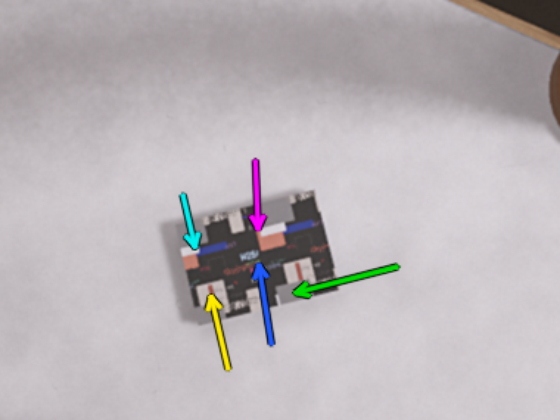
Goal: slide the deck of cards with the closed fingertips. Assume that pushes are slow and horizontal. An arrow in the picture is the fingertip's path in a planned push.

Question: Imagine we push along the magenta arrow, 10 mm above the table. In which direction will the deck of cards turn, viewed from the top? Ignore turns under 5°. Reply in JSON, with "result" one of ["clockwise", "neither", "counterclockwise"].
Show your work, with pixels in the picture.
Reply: The push goes from (255, 161) to (258, 228).
In the picture, it goes mostly down.
The center of mass is at (258, 257).
The push's line passes through the center of mass.
Pushing down, through the center of mass, slides it with almost no turn.
Answer: {"result": "neither"}
